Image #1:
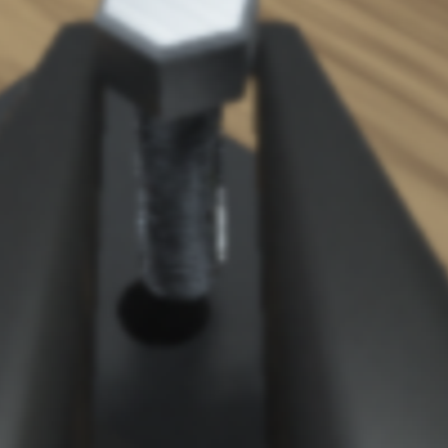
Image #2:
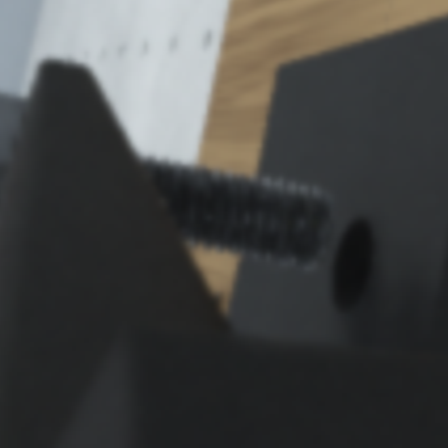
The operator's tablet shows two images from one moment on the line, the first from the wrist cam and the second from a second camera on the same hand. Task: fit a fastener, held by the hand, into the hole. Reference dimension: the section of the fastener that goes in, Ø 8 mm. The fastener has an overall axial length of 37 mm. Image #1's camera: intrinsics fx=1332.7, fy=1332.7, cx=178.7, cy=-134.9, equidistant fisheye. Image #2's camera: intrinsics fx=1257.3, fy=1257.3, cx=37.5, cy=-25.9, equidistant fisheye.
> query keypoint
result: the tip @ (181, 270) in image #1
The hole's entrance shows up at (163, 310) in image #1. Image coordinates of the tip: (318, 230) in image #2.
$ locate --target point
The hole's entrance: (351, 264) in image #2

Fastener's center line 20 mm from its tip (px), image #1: (179, 136)
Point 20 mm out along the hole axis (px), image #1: (161, 181)
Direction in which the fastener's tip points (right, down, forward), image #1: [0.01, 0.81, 0.58]
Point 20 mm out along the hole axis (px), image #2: (155, 225)
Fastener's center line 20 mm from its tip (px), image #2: (118, 190)
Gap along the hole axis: 4 mm
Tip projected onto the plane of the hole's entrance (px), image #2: (357, 237)
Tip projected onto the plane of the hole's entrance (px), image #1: (181, 294)

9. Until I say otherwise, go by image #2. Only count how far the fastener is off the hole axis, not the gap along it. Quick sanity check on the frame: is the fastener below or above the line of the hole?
Above

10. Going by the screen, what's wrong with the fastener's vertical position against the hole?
It's high

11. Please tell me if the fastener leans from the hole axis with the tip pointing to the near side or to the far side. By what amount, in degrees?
0.0°

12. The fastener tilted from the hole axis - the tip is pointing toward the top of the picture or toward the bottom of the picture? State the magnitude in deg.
0.8° up

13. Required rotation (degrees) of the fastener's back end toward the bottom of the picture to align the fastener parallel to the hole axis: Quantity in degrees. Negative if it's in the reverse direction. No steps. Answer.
-0.8

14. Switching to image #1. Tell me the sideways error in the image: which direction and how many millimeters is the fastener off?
Right, 2 mm

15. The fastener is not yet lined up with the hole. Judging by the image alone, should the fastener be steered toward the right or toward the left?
Toward the left
